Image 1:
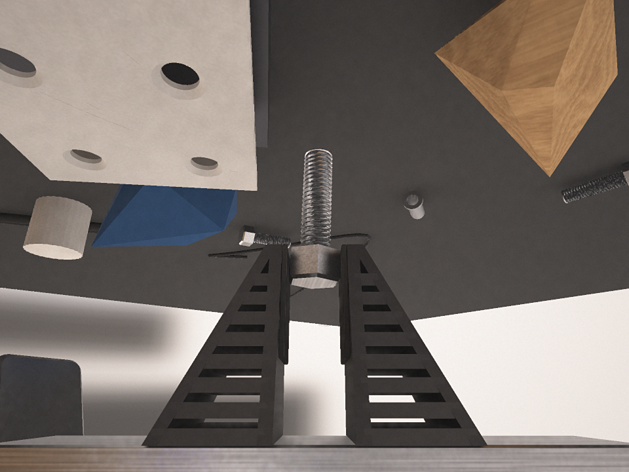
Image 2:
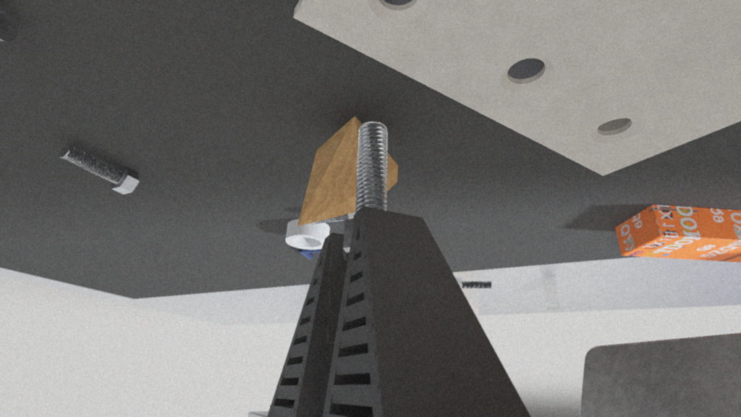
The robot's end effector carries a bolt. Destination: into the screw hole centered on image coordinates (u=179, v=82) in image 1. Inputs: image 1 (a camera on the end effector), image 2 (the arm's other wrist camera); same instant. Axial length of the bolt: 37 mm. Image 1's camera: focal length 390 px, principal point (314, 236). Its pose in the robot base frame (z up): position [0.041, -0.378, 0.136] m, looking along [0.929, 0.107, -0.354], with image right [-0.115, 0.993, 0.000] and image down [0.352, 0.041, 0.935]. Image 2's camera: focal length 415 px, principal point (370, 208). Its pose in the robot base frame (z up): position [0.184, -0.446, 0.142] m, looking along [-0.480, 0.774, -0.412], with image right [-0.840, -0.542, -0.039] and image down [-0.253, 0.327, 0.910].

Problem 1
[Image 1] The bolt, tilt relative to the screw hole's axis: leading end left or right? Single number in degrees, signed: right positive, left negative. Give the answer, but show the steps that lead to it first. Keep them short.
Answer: Leading end at (318, 155)
30 mm back along its center line: (314, 256)
If it were straight, that would be at (319, 256)
The difference has a component of 4.1 px left
At about 3.85 px/mm, that's 4.1 / 3.85 = 1.1 mm
Its back end leans asin(1.1 / 30) = 2° that way, so its leading end points right
=> 2
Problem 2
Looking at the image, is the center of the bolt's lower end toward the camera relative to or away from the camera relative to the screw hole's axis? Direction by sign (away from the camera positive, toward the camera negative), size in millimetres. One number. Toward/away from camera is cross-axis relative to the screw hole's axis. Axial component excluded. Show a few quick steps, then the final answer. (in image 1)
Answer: Image 1: leading end at (318, 155), screw hole at (179, 82)
Image 2: leading end at (373, 129), screw hole at (526, 76)
Let g be the gap along the axis, d the offset away from image 1's camera, and s the offset to the right in image 1
s ≈ 35.7 mm
In image 1 it looks 9.1 mm out along the axis: 0.77 g + 0.62 d - 0.15 s = 9.1
In image 2 it looks 3.9 mm out along the axis: 0.77 g - 0.56 d + 0.32 s = 3.9
Solving: g = 3.8 mm, d = 18.6 mm
=> 18.6
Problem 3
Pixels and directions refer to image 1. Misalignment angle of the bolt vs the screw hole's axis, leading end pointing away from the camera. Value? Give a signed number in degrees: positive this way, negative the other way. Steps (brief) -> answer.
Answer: If it were straight, the bolt would be seen about 58° from end-on
It's seen about 58° from end-on
Its back end leans 58 - 58 = 0°
=> 0
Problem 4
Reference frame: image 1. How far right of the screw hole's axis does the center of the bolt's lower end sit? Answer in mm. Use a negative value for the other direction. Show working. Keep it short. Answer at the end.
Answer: Leading end at (318, 155), screw hole at (179, 82)
Gap along the axis ≈ 3.8 mm
Pushed straight in, it lands at (318, 143)
Its miss has a component of 141.1 px right
Scale that way ≈ 3.95 px/mm
Offset = 141.1 / 3.95 = 35.7 mm
=> 35.7
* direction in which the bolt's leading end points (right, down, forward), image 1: [0.04, -0.94, 0.35]
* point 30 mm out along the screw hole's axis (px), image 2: (543, 190)
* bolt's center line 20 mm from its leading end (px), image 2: (371, 193)
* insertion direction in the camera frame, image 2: [0.04, -0.91, 0.41]
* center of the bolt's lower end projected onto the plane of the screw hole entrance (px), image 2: (373, 117)
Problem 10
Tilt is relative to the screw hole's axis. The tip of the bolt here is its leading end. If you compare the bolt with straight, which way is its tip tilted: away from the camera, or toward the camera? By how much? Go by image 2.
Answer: Away from the camera, 2 degrees
